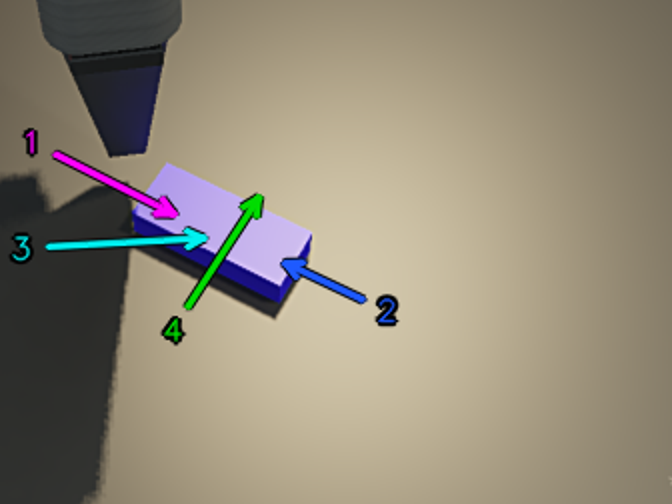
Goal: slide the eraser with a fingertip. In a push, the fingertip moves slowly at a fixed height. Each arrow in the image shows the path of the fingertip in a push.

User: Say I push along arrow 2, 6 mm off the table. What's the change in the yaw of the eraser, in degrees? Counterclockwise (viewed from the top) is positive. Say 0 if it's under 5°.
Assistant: 0
